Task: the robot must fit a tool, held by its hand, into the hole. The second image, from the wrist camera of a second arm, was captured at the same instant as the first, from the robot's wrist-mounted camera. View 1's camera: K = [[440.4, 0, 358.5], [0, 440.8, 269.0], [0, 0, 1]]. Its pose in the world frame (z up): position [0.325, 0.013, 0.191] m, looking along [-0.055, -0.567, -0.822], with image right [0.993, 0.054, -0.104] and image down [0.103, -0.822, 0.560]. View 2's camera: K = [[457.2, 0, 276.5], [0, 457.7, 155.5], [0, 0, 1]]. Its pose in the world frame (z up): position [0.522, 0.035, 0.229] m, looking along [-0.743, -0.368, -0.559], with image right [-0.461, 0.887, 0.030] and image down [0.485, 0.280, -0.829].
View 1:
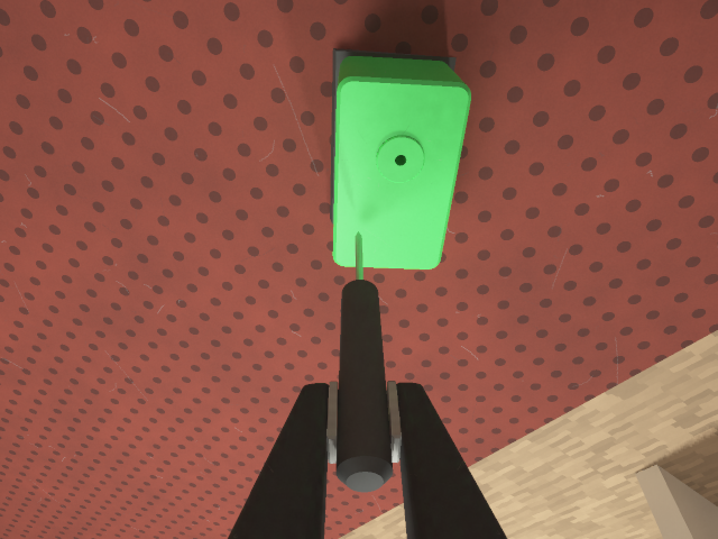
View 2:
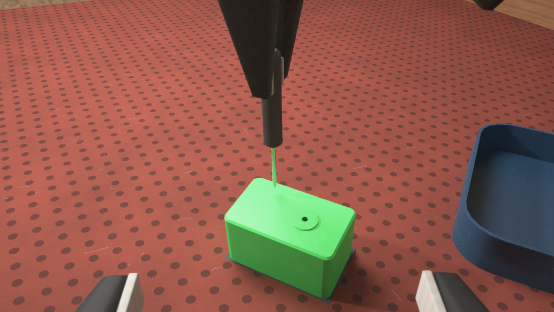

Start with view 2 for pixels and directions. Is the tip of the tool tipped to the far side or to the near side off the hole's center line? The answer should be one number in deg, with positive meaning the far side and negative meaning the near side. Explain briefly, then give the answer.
If it were straight, the tool would be seen about 46° from end-on
It's seen about 46° from end-on
Its tail end leans 46 - 46 = 0°
So: 0

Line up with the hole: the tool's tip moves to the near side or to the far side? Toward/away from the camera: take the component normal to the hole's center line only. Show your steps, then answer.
View 2: tip at (274, 188), hole at (304, 219)
View 1: tip at (358, 231), hole at (400, 160)
Let g be the gap along the axis, d the offset away from view 2's camera, and s the offset to the right in view 2
s ≈ -18.5 mm
In view 2 it looks 19.1 mm out along the axis: 0.67 g + 0.74 d + 0.04 s = 19.1
In view 1 it looks -21.6 mm across the axis (right is positive): -0.99 d - 0.13 s = -21.6
Solving: g = 2.8 mm, d = 24.2 mm
So: near side
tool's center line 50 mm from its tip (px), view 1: (360, 320)
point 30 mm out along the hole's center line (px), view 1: (410, 198)
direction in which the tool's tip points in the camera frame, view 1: [-0.01, -0.57, 0.82]
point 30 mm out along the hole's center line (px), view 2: (305, 183)
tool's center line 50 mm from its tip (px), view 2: (272, 125)
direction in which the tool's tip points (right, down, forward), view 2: [0.02, 0.77, 0.64]
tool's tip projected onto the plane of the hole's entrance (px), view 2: (275, 191)
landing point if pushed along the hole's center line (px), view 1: (358, 228)

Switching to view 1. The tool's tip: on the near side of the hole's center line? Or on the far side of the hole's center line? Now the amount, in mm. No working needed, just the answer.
far side, 24.5 mm

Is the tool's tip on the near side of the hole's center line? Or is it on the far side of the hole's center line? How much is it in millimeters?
far side, 24.5 mm
